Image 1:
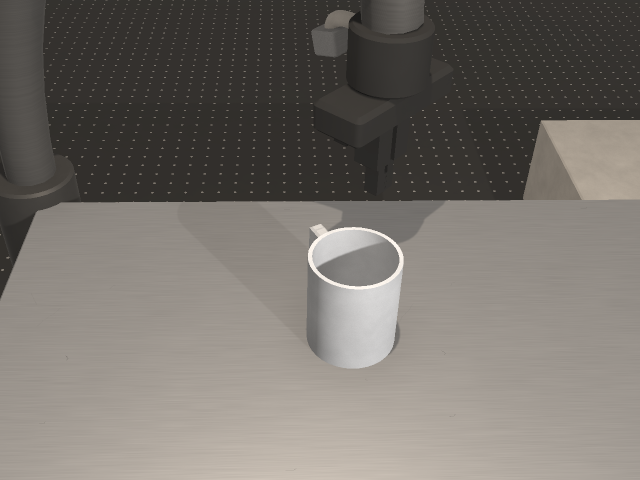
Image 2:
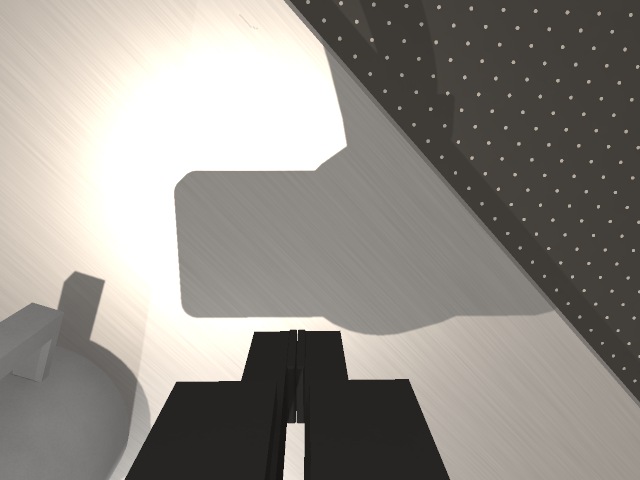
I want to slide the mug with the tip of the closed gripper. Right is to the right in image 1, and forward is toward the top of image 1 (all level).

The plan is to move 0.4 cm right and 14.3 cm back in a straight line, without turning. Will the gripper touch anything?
Yes
